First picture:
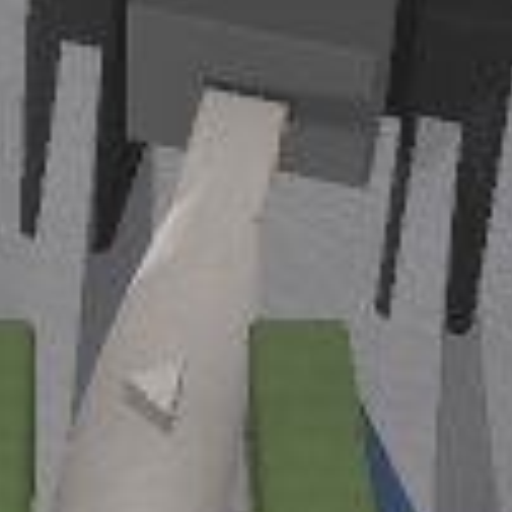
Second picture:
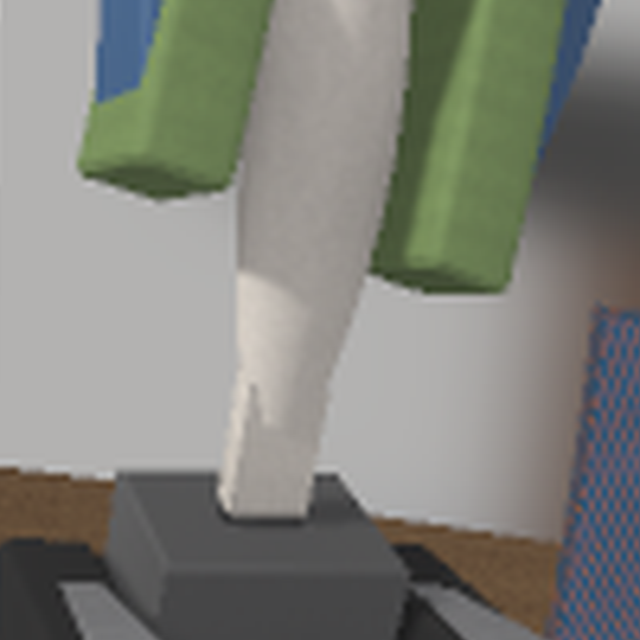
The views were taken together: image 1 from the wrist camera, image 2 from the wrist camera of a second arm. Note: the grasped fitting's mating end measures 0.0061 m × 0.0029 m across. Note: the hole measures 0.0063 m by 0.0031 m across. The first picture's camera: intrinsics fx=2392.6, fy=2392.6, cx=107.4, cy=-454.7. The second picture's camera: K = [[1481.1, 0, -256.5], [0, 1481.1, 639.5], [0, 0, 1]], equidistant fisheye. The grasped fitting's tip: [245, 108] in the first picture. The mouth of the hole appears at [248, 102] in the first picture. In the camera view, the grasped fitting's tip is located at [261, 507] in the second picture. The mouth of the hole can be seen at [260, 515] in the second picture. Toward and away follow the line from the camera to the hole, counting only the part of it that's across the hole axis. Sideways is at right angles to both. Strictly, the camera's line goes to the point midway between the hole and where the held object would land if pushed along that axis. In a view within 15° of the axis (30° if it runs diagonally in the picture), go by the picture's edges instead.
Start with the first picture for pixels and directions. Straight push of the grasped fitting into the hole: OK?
Yes. It's lined up and straight, so push it straight in.

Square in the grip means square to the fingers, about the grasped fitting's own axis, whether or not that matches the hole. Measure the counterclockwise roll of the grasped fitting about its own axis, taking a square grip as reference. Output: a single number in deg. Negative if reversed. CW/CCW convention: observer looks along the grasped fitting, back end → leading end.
0

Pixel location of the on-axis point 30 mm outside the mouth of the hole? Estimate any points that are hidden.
[149, 467]

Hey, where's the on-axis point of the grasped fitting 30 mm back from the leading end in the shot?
[147, 477]

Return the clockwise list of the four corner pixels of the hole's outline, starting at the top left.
[206, 79], [291, 97], [289, 124], [205, 106]

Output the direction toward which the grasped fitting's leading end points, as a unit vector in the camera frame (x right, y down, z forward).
[0.25, -0.61, 0.75]

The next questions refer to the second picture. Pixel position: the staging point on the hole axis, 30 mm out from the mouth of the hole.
[322, 113]

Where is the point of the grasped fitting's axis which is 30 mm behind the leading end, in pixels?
[324, 103]

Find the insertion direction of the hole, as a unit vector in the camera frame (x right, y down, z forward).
[0.00, 0.85, 0.53]

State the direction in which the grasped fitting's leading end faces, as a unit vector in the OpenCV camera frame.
[0.00, 0.84, 0.54]

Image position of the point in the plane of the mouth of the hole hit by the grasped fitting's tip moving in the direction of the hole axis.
[260, 515]

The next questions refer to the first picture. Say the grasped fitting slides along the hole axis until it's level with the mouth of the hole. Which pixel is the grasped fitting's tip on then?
[247, 101]
